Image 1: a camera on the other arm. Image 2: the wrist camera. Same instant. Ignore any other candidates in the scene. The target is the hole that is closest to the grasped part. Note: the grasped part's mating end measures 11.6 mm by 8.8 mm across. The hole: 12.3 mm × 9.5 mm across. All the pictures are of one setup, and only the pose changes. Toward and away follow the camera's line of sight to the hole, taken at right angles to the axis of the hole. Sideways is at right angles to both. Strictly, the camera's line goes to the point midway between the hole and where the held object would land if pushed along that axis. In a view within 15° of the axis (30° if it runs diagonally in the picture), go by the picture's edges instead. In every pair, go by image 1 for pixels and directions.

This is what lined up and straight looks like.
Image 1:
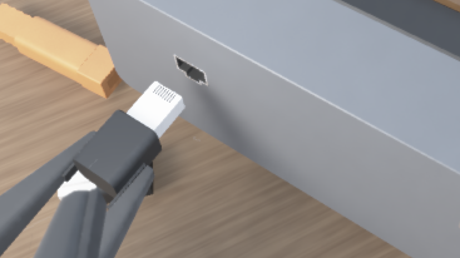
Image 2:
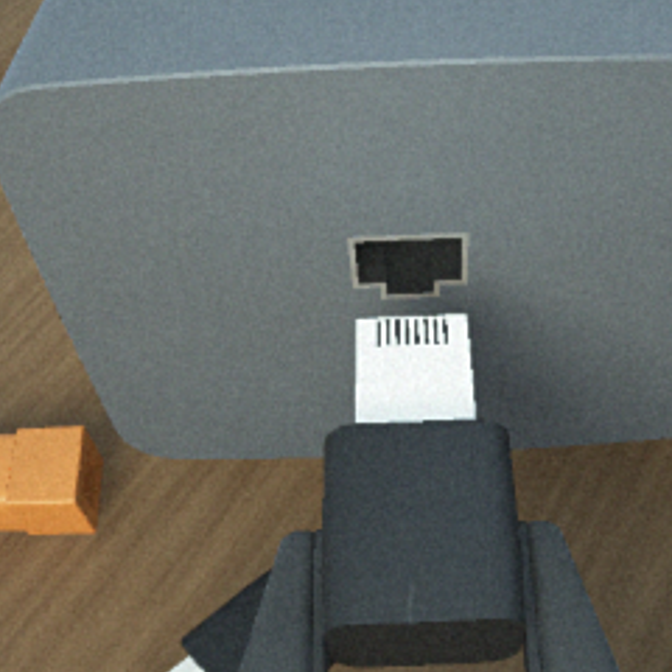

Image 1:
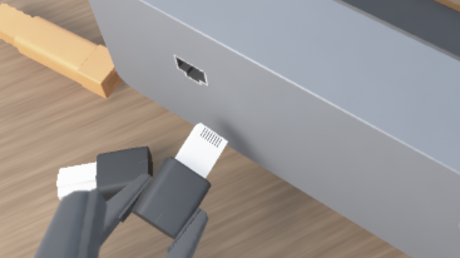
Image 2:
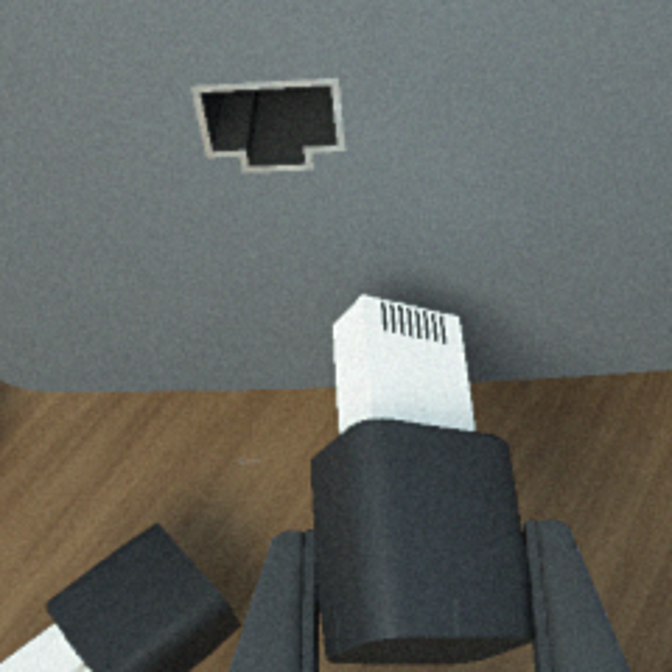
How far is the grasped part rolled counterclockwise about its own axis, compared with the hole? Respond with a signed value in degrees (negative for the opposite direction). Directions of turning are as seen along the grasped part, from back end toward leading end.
-32
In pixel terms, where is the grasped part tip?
(212, 132)
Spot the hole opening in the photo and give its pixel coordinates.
(190, 70)
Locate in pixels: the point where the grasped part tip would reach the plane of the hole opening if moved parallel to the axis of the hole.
(223, 118)
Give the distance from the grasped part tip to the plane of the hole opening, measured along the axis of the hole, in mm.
6.7 mm

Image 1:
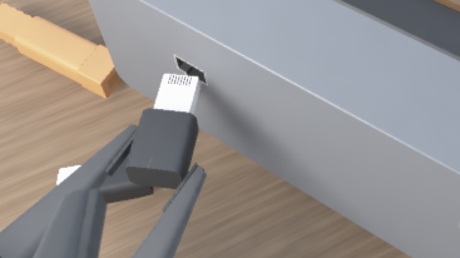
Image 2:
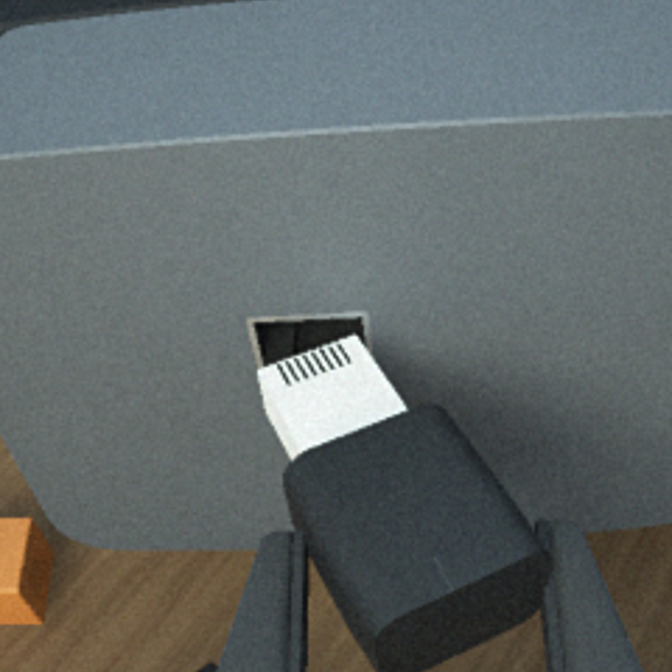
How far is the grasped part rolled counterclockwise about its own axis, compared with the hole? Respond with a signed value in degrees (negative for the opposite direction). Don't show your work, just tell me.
-2
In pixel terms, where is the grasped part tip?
(182, 80)
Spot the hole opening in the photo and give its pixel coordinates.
(190, 70)
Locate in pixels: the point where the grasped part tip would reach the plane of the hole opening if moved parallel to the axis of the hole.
(191, 70)
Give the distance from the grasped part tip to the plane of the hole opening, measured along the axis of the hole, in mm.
4.5 mm

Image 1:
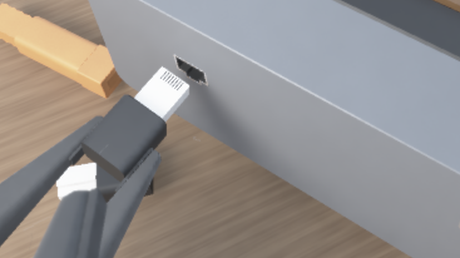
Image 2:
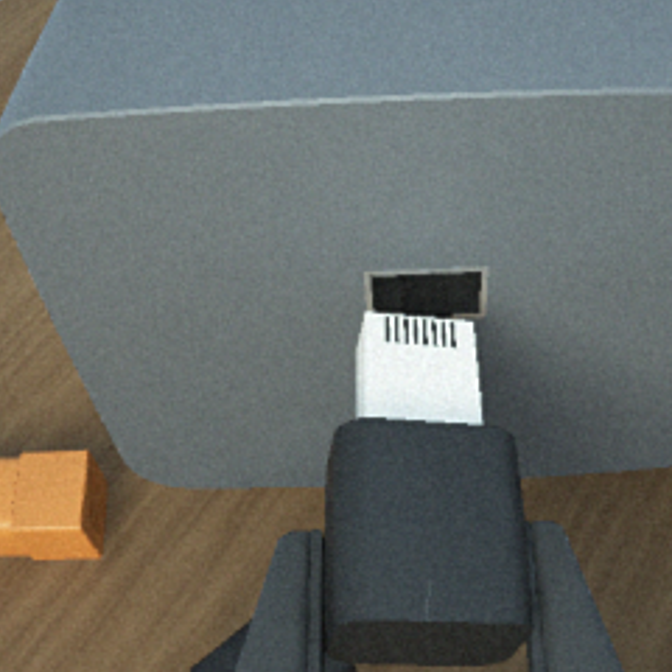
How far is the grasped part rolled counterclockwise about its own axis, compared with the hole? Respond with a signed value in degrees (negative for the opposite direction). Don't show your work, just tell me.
-12
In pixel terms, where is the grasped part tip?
(176, 80)
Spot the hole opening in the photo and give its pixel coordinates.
(190, 70)
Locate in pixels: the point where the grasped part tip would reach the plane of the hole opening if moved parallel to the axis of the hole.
(187, 67)
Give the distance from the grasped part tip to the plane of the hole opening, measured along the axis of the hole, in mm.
5.8 mm
